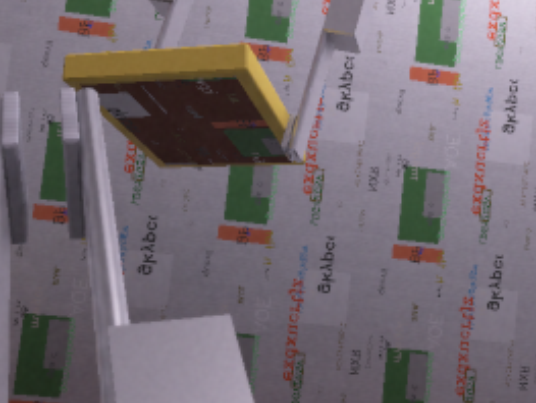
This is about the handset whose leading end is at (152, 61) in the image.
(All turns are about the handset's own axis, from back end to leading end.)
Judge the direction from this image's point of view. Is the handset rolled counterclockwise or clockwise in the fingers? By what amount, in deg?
15° counterclockwise
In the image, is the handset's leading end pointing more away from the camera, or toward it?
toward
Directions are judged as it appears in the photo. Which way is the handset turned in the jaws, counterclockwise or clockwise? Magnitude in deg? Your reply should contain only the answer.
15° counterclockwise
